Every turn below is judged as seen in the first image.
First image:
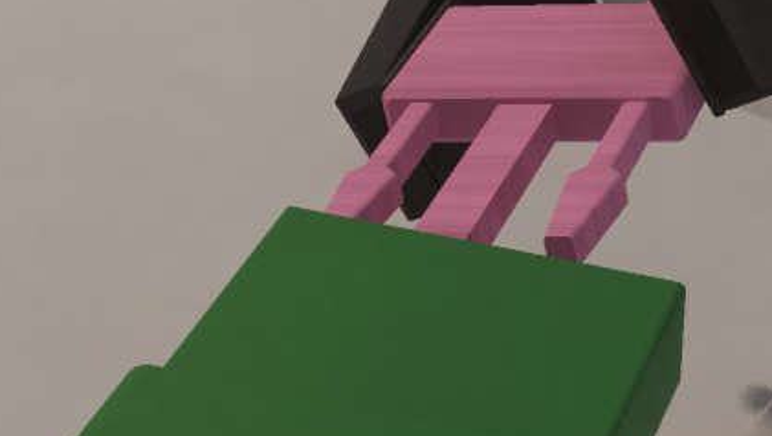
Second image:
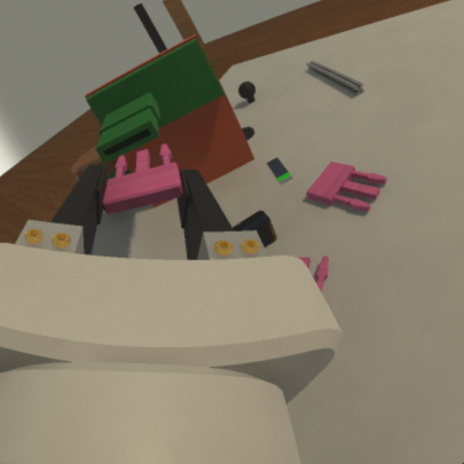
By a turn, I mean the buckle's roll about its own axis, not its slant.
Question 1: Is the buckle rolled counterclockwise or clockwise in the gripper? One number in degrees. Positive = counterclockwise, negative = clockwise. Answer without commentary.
-20
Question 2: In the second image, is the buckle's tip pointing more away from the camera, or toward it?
Away
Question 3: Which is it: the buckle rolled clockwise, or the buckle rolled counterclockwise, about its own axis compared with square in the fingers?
Clockwise
